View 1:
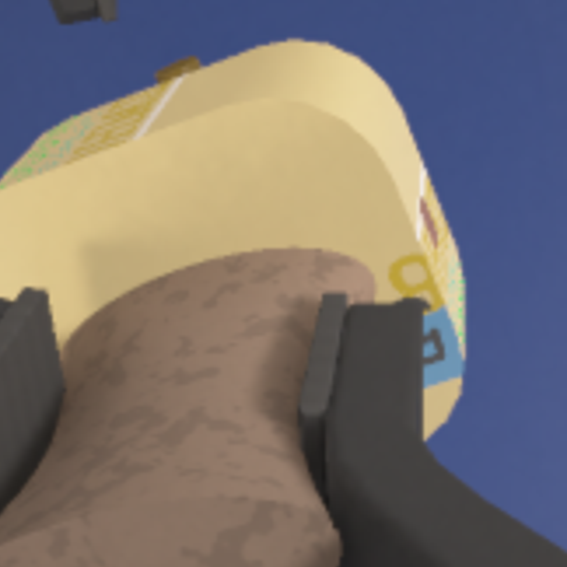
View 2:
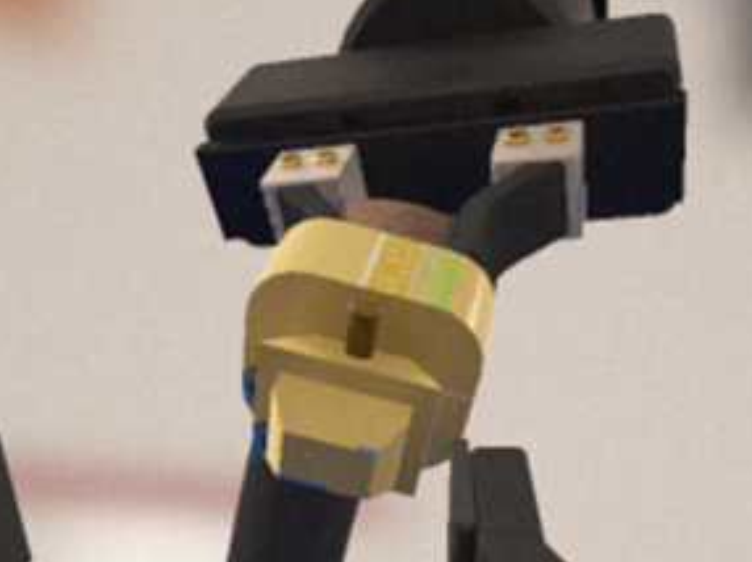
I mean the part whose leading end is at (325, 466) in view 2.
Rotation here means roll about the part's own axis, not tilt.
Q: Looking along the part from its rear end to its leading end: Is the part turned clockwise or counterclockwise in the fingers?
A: counterclockwise
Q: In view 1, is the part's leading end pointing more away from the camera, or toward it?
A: away
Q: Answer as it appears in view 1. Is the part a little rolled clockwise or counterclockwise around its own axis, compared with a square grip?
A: counterclockwise
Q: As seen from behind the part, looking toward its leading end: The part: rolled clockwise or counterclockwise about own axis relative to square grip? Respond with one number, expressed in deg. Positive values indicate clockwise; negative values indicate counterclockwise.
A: -21
